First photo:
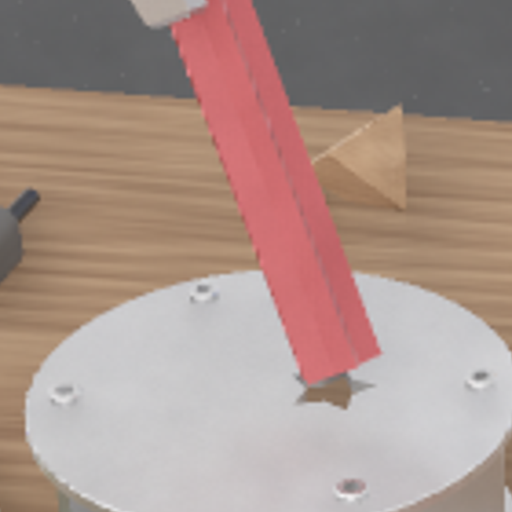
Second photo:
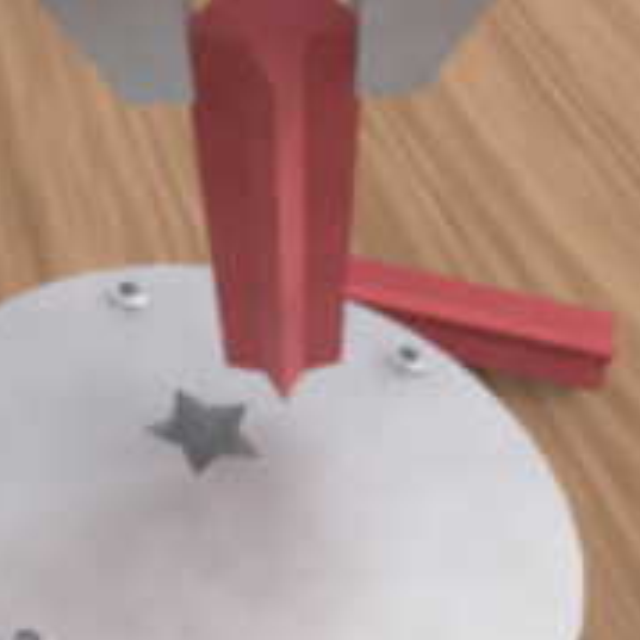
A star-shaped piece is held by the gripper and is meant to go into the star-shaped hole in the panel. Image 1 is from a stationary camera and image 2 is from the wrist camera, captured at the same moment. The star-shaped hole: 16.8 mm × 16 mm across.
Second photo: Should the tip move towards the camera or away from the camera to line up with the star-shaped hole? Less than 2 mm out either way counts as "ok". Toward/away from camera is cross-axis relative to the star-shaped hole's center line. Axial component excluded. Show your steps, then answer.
The second photo: tip at [282, 346], star-shaped hole at [204, 430]
The first photo: tip at [339, 370], star-shaped hole at [330, 387]
Let g be the gap along the axis, d the offset away from the second photo's camera, and s the offset to the right in the second photo
s ≈ 7.3 mm
In the second photo it looks 13.8 mm out along the axis: 0.72 g + 0.69 d - 0.02 s = 13.8
In the first photo it looks 3.2 mm out along the axis: 0.85 g - 0.35 d - 0.4 s = 3.2
Solving: g = 10.9 mm, d = 8.9 mm
Answer: towards

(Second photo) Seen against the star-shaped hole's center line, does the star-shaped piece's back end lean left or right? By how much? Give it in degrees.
left, 7°

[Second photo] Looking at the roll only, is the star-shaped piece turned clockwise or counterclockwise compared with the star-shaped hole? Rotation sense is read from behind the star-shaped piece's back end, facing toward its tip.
counterclockwise

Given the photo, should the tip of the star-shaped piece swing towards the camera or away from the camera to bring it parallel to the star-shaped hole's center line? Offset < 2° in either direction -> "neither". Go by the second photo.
towards
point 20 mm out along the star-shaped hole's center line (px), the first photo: [325, 297]
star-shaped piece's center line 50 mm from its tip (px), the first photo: [244, 115]
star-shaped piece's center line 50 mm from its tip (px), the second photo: [277, 171]
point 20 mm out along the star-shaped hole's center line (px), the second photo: [233, 321]
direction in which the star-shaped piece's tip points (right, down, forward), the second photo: [0.04, 0.43, 0.90]
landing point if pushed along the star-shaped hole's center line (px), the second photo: [266, 403]
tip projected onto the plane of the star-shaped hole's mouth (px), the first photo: [343, 419]

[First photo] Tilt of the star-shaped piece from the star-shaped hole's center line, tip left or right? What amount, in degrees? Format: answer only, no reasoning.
right, 17°

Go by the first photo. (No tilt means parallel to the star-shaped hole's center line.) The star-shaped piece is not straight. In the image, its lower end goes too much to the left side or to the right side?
right
